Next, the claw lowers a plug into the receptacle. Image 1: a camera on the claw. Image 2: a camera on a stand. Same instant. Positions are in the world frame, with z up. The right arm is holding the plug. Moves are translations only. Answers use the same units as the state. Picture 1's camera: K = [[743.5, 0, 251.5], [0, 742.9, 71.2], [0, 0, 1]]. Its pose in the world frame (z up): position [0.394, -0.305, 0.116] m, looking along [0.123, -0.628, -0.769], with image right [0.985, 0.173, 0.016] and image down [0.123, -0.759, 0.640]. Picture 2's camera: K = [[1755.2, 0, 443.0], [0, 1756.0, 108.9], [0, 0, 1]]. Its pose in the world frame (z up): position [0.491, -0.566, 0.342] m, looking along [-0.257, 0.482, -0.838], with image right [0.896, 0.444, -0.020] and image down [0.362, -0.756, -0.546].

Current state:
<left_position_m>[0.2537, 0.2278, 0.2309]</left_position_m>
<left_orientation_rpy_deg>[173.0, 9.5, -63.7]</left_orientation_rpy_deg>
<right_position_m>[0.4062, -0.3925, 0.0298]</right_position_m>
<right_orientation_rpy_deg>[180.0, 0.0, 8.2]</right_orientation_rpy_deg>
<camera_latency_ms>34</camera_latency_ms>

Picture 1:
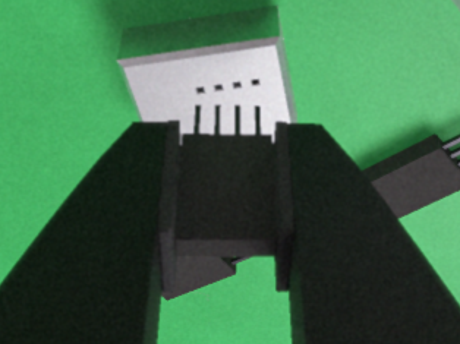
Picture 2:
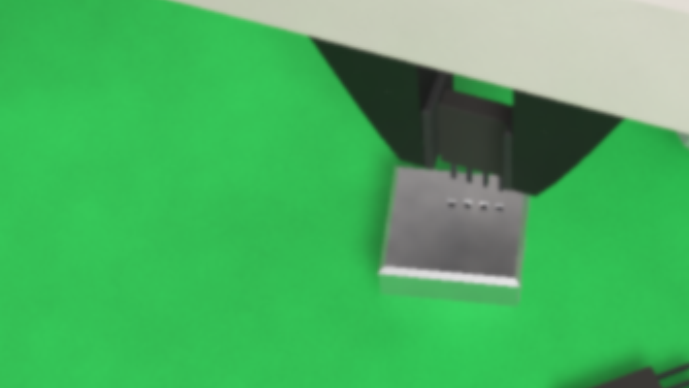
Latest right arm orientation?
[180.0, 0.0, 8.2]
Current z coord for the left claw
0.2309 m
